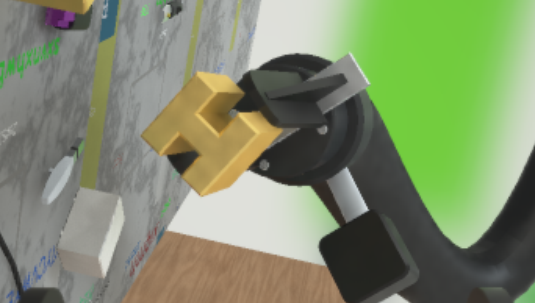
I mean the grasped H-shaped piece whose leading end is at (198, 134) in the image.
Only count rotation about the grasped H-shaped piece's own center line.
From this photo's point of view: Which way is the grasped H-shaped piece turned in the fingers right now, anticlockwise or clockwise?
anticlockwise

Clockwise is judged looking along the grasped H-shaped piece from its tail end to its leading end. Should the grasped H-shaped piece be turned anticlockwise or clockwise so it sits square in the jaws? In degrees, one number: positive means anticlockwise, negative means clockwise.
14.7

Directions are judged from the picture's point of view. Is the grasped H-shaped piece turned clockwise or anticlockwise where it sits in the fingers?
anticlockwise

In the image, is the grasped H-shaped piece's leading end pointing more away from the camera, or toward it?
toward

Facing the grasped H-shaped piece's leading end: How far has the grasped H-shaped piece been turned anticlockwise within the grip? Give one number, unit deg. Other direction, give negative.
14.7
